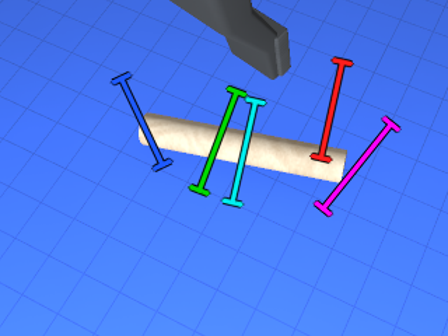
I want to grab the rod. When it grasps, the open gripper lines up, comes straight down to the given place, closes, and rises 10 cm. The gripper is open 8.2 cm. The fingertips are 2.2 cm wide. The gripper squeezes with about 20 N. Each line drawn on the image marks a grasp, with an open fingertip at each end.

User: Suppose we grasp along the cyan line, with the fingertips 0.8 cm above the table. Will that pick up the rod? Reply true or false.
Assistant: true
